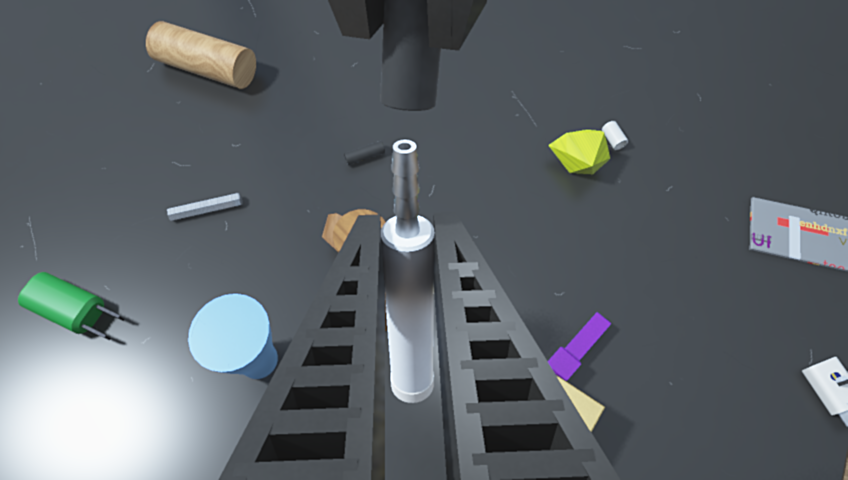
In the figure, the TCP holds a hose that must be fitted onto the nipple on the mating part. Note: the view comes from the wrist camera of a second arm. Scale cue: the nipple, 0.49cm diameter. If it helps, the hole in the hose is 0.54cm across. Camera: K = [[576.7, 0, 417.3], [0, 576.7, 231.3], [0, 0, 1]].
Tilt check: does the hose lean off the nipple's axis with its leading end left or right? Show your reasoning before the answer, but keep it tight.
Leading end at [407, 103]
10 mm back along its center line: [412, 37]
If it were straight, that would be at [406, 43]
The difference has a component of 6.4 px right
At about 6.75 px/mm, that's 6.4 / 6.75 = 0.9 mm
Its back end leans asin(0.9 / 10) = 5° that way, so its leading end points left
Answer: left
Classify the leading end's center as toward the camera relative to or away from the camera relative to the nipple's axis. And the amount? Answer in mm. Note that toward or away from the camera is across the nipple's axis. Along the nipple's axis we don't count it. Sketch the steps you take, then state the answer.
Leading end at [407, 103], nipple at [404, 146]
Gap along the axis ≈ 9.2 mm
Pushed straight on, it lands at [409, 152]
Its miss has a component of 5.7 px toward the camera
Scale that way ≈ 3.39 px/mm
Offset = 5.7 / 3.39 = 1.7 mm
Answer: toward, 1.7 mm
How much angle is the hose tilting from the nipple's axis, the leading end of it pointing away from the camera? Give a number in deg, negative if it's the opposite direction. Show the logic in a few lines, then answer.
If it were straight, the hose would be seen about 60° from end-on
It's seen about 76° from end-on
Its back end leans 76 - 60 = 16° away from the camera, so its leading end points toward the camera
Answer: -16
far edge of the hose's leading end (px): [406, 97]
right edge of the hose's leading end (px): [435, 105]
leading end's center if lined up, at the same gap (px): [402, 98]
